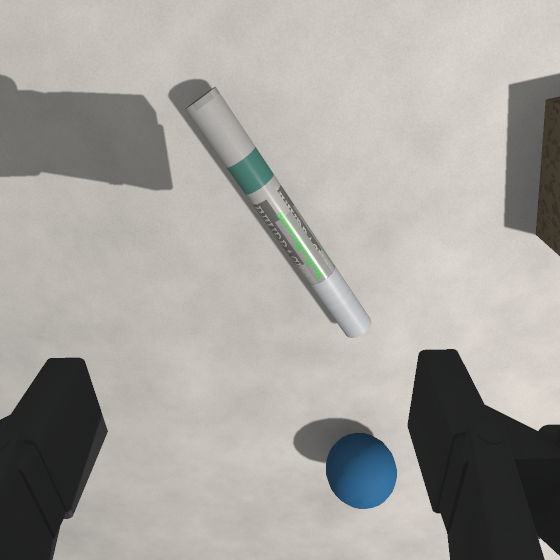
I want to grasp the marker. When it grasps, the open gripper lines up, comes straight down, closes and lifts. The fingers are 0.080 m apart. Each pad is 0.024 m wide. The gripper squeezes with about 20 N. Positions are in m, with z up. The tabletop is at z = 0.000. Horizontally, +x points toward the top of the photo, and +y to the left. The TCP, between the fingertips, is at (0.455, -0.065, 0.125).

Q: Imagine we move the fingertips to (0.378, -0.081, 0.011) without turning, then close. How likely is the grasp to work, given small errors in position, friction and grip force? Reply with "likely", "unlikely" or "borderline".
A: unlikely

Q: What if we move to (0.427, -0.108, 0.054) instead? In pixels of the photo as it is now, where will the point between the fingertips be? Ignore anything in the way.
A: (367, 319)

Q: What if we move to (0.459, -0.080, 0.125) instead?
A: (312, 381)

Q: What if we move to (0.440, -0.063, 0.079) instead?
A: (257, 331)

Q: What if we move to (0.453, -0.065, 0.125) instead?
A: (253, 398)
